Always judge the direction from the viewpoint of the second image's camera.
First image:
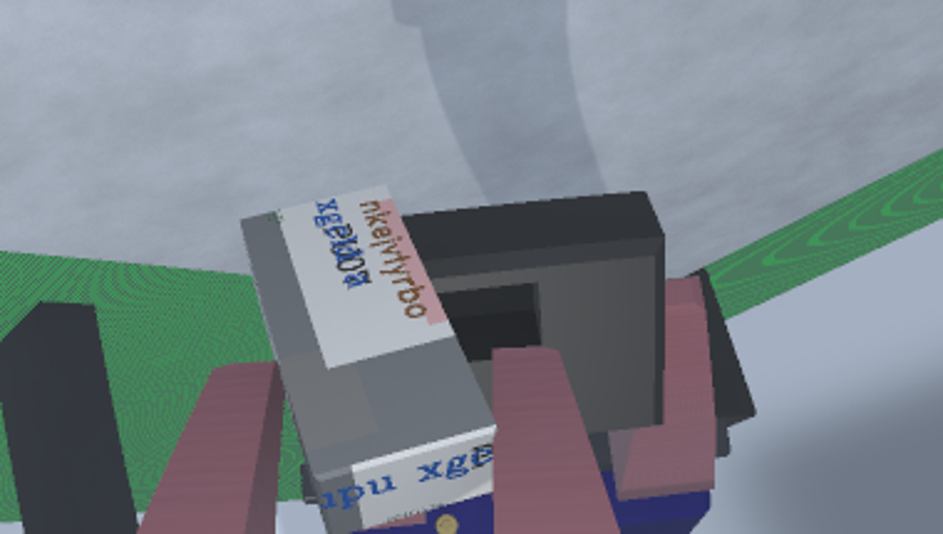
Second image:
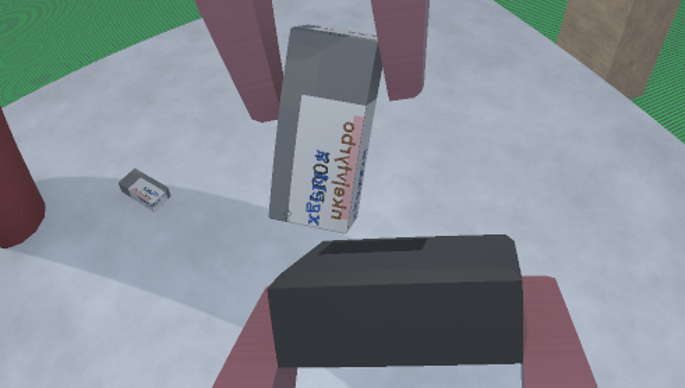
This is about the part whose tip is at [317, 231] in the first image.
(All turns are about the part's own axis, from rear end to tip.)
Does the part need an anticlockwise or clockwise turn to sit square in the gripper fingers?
Anticlockwise

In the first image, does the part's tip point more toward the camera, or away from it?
Away

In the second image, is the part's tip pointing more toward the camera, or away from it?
Away
